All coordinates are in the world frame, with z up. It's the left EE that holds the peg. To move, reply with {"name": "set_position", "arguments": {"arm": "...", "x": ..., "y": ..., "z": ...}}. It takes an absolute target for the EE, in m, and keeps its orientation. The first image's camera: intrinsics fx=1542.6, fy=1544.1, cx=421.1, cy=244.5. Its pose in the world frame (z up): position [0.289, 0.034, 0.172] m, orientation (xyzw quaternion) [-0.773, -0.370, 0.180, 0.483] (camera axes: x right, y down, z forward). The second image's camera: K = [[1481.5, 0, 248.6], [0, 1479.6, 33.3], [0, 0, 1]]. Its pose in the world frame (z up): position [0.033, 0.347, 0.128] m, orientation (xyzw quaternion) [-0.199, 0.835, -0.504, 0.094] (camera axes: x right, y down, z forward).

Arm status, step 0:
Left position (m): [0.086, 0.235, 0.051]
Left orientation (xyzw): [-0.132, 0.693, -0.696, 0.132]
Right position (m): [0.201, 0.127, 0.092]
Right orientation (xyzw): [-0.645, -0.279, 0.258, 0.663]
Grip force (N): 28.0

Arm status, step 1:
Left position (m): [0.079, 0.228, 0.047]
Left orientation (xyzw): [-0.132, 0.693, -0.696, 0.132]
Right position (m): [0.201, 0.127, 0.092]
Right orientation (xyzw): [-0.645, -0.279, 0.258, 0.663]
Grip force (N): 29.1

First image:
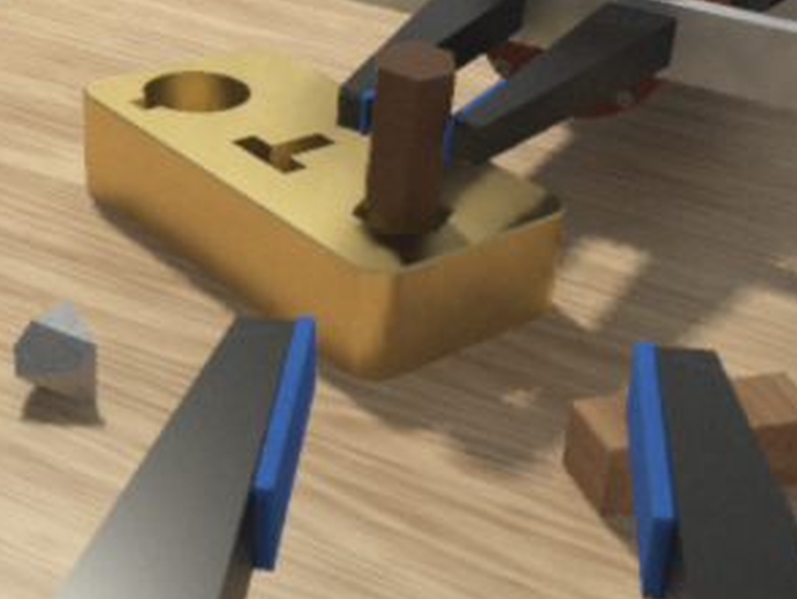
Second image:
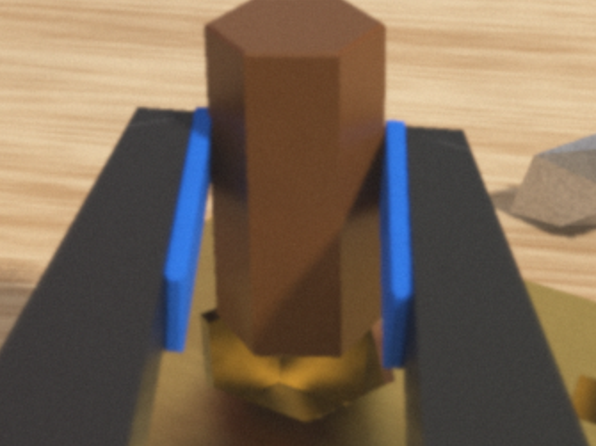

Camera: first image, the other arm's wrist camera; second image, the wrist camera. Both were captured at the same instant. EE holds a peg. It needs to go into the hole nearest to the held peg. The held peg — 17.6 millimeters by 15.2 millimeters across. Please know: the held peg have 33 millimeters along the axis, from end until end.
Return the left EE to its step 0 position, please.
{"name": "set_position", "arguments": {"arm": "left", "x": 0.086, "y": 0.235, "z": 0.051}}
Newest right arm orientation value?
[-0.645, -0.279, 0.258, 0.663]
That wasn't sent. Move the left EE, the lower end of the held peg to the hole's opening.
{"name": "set_position", "arguments": {"arm": "left", "x": 0.079, "y": 0.229, "z": 0.044}}
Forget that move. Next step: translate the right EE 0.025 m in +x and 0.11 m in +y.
{"name": "set_position", "arguments": {"arm": "right", "x": 0.226, "y": 0.237, "z": 0.092}}
